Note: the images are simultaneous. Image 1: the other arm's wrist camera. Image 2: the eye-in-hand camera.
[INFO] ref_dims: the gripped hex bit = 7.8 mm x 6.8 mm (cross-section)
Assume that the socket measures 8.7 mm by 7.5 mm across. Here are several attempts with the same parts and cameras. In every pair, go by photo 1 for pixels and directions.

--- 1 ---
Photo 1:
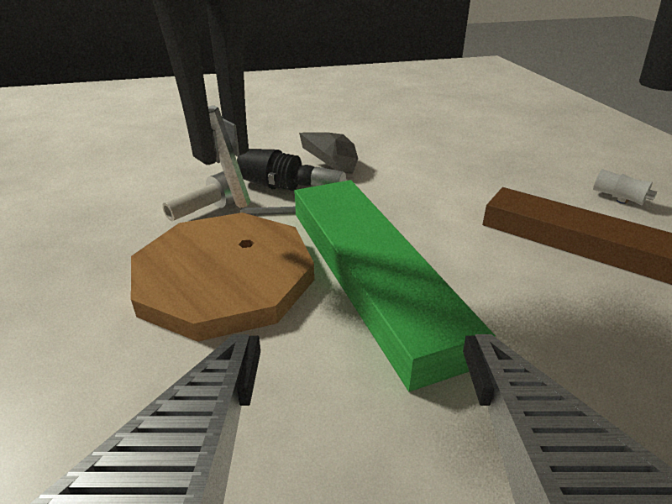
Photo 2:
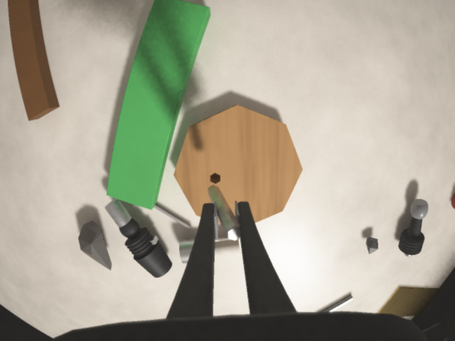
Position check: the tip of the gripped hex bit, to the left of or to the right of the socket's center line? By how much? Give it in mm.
Right, 1.2 mm
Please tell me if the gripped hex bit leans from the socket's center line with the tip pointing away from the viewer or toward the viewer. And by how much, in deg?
Away, 5.8 degrees
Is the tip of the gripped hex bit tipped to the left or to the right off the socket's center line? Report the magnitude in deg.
Right, 10.4 degrees
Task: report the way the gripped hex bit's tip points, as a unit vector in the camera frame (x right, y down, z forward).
[0.15, 0.73, 0.67]

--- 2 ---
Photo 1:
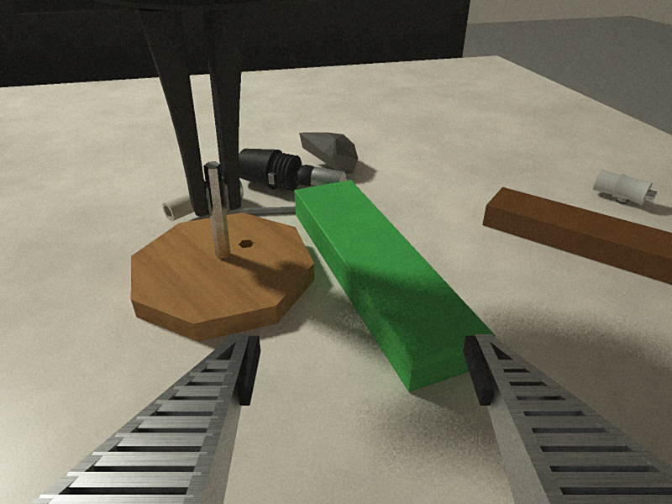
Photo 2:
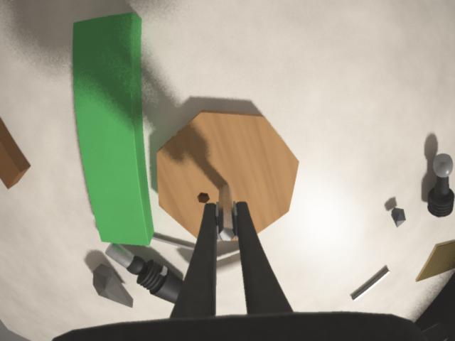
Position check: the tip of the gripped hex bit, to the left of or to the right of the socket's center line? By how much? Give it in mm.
Left, 12.8 mm
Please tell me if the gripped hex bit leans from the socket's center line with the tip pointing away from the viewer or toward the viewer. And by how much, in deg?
Away, 4.5 degrees
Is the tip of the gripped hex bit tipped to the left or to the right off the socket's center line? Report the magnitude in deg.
Left, 1.8 degrees
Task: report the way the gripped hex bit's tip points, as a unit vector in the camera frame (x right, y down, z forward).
[-0.05, 0.78, 0.62]

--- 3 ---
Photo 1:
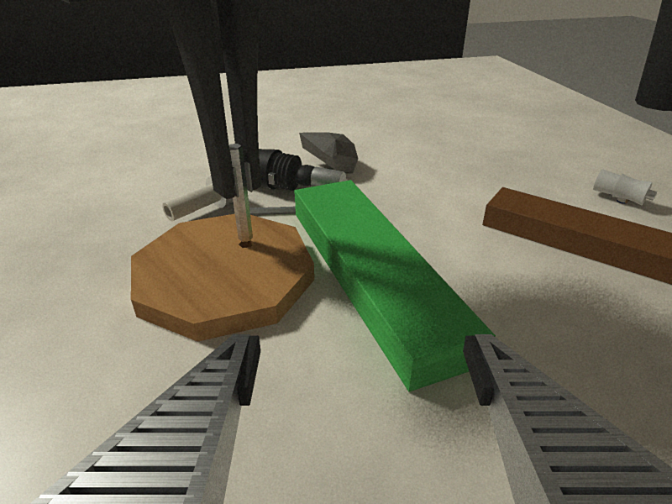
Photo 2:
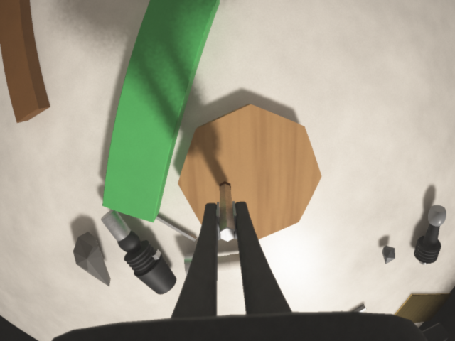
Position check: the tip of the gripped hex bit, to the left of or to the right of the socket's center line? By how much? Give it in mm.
0.0 mm
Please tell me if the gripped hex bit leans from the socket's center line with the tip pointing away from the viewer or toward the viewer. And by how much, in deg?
0.0 degrees
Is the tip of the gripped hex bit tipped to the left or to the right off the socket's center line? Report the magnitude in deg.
0.0 degrees
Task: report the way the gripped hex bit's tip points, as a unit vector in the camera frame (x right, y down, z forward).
[0.00, 0.82, 0.57]

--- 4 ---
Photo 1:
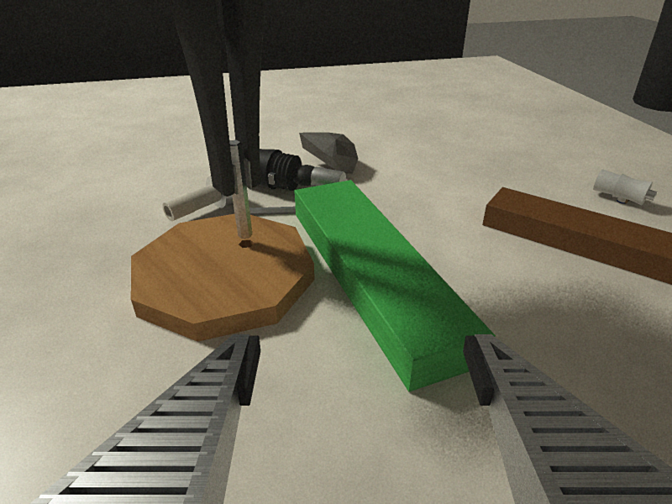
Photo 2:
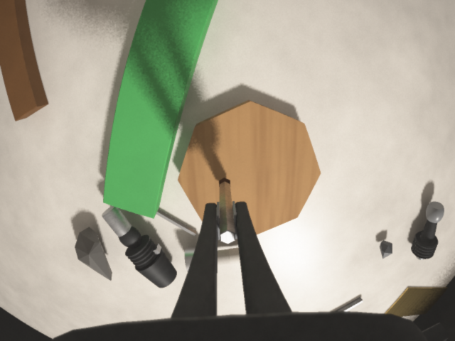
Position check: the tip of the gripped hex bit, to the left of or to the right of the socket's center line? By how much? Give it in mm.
0.0 mm
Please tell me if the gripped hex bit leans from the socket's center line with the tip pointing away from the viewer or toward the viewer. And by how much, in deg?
0.0 degrees
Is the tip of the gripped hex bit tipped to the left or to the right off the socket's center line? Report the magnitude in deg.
Right, 0.3 degrees
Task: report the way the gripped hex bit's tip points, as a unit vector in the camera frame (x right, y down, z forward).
[0.00, 0.82, 0.57]

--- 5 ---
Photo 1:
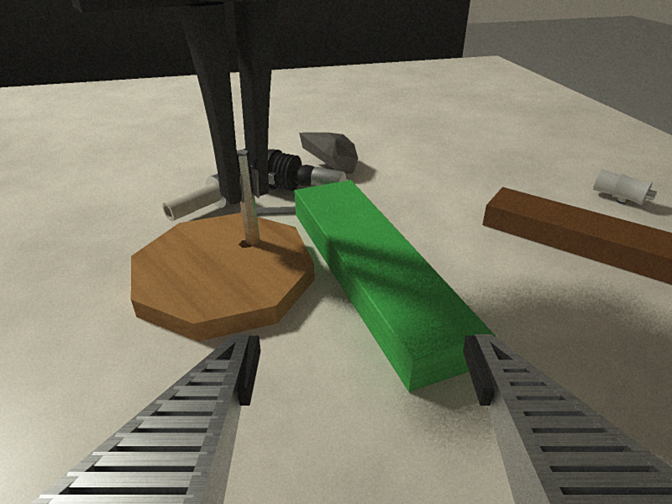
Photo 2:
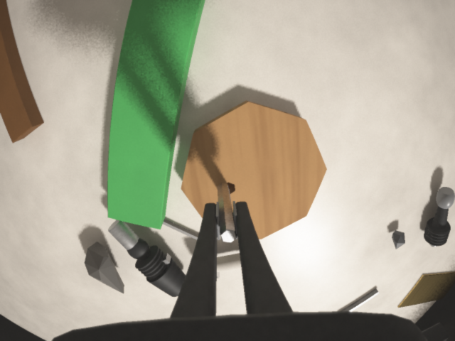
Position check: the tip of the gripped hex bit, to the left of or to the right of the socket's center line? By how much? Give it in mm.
Right, 3.7 mm
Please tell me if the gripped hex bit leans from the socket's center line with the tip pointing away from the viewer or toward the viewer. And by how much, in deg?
Away, 1.9 degrees
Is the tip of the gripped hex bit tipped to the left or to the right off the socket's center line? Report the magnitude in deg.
Right, 0.9 degrees
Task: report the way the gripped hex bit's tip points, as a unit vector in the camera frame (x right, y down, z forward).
[0.00, 0.80, 0.60]
